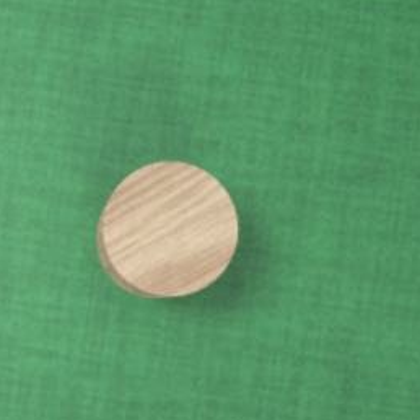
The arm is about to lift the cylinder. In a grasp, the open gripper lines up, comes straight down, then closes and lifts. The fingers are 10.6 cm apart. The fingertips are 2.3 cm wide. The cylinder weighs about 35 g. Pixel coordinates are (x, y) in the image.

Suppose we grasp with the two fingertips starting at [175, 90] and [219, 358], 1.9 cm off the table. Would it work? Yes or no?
Yes
